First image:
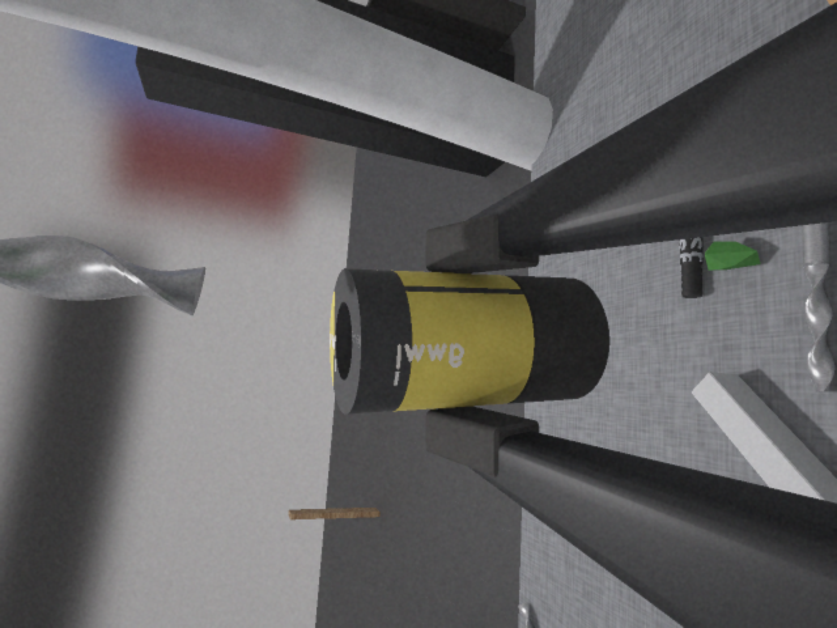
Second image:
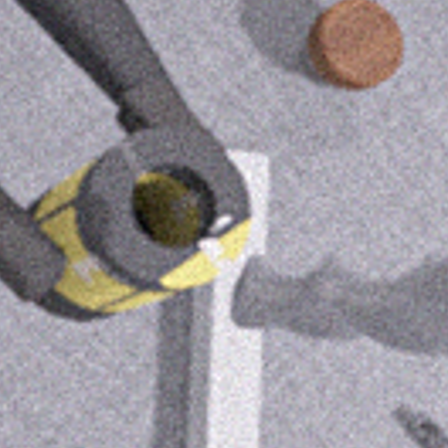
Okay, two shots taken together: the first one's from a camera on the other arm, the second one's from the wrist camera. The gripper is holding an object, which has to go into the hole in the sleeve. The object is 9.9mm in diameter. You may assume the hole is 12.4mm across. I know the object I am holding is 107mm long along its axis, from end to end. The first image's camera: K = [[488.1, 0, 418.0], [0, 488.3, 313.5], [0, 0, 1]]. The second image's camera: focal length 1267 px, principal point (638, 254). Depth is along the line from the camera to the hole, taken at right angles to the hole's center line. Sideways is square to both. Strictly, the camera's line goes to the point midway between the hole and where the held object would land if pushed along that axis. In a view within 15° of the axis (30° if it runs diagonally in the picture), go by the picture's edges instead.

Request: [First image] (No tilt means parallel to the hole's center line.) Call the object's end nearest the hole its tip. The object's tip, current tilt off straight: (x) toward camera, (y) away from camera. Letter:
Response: x
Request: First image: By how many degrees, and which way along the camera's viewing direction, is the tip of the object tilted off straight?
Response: 4° toward the camera
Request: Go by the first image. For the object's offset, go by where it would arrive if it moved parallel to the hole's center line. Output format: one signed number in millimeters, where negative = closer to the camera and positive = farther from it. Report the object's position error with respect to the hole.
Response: 12.8
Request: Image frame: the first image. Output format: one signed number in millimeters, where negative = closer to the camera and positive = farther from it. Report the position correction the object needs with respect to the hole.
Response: -12.8
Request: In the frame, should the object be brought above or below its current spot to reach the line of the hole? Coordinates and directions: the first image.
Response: Below
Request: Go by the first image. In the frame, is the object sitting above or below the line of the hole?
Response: Above
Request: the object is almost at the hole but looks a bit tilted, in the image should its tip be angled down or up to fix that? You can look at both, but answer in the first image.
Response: its tip should be angled up.
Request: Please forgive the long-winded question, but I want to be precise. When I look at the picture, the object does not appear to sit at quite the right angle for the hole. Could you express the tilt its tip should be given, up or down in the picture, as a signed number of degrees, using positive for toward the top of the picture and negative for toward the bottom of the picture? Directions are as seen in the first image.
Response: +9°
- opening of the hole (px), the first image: (343, 340)
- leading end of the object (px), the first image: (198, 290)
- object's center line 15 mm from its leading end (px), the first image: (97, 273)
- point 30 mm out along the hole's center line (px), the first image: (125, 343)
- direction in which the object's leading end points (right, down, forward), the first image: [0.95, 0.17, 0.28]
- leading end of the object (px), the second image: (249, 291)
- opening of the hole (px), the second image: (174, 206)
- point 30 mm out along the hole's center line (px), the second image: (263, 160)
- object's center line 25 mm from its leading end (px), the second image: (323, 296)
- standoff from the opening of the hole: 21.6 mm
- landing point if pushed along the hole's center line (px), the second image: (186, 311)
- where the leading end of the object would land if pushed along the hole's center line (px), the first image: (328, 293)
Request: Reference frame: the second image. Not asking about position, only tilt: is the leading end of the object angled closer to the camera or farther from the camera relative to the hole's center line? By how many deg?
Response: 8° farther
